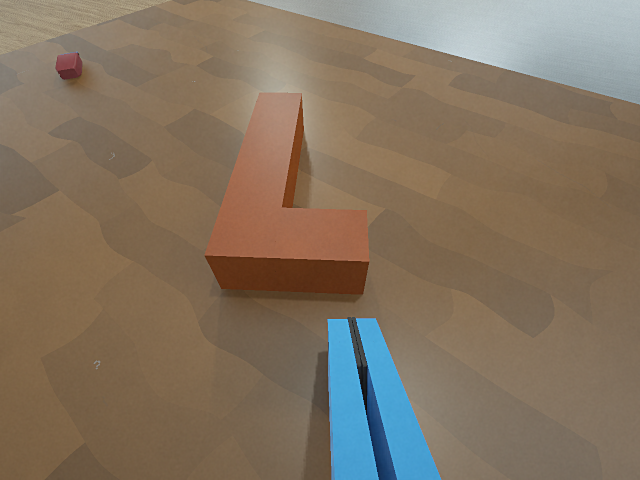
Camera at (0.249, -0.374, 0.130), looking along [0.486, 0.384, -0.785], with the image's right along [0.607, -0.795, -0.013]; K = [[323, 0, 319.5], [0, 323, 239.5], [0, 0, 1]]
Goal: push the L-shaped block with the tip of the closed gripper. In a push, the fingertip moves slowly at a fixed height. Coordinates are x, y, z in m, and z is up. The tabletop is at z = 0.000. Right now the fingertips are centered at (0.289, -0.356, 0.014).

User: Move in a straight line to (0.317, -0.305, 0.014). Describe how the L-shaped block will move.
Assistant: It slides along with almost no turn.
